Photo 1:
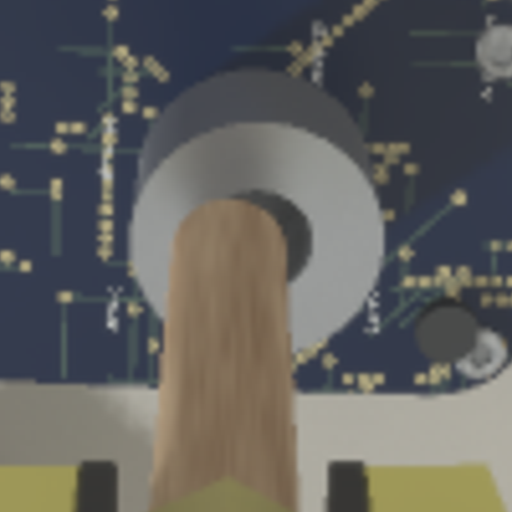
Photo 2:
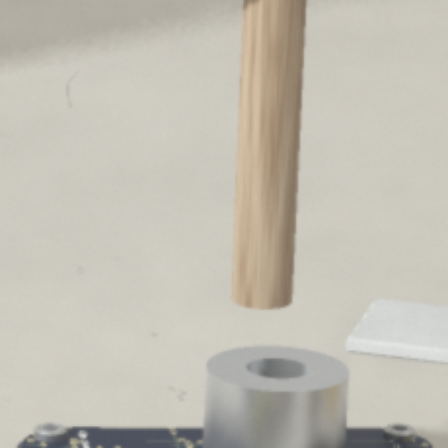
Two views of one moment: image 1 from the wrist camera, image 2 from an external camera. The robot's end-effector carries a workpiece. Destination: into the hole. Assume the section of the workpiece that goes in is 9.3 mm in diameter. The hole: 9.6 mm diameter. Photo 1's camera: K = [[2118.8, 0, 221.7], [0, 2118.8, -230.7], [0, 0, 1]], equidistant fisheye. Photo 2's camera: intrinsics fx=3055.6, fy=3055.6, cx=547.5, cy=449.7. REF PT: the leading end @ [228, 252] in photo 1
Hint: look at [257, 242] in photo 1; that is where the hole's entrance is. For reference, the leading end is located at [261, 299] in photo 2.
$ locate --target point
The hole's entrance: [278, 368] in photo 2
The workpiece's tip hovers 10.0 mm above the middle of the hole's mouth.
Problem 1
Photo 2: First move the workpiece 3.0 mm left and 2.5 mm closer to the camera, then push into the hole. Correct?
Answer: No. That move goes the wrong way. Shift the workpiece 3.0 mm right and 2.5 mm closer to the camera. Then push it straight in.
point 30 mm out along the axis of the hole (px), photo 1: [263, 388]
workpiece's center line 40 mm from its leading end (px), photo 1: [225, 481]
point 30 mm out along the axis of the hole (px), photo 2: [288, 178]
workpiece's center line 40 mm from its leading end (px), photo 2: [273, 42]
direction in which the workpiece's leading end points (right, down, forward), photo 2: [-0.07, 0.93, 0.35]
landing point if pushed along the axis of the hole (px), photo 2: [258, 362]
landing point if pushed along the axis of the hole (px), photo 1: [228, 210]
